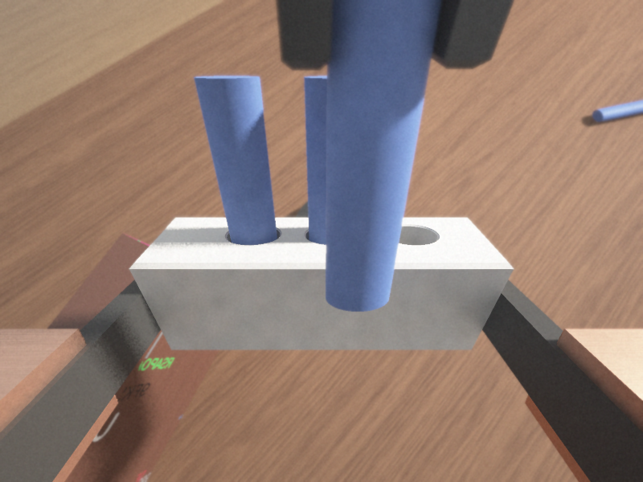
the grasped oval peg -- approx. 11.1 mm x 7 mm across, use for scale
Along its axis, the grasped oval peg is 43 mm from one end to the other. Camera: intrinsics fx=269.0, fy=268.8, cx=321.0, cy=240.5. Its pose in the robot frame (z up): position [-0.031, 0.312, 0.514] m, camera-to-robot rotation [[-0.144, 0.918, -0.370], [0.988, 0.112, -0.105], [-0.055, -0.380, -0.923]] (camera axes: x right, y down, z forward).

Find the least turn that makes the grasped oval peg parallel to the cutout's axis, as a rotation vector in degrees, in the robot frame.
[0, 3, 0]

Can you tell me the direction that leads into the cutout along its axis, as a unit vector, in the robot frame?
[0.55, 0.03, -0.83]

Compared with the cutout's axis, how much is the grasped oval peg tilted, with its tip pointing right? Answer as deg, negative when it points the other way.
1

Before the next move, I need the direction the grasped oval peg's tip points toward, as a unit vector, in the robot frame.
[0.59, 0.04, -0.81]

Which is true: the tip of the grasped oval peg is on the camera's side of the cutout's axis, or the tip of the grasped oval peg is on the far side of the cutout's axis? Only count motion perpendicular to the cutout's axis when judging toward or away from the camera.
Camera's side

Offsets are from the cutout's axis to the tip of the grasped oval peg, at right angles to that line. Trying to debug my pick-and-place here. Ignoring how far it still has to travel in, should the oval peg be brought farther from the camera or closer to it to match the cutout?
Farther

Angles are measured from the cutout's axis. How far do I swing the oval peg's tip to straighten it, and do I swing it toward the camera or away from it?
2°, away from the camera

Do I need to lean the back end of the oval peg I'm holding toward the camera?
Yes.

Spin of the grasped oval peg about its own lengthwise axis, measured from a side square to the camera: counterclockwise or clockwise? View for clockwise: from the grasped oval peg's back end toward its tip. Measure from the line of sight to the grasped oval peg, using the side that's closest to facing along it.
Counterclockwise

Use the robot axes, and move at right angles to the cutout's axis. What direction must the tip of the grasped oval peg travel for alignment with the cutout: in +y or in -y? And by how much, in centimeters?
1.18 cm +y
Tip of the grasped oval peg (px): [357, 296]
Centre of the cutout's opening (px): [410, 234]
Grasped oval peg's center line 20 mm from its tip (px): [367, 186]
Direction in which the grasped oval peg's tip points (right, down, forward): [0.00, 0.85, 0.52]
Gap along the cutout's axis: 0.03 cm
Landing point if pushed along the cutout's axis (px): [357, 297]
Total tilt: 3 deg
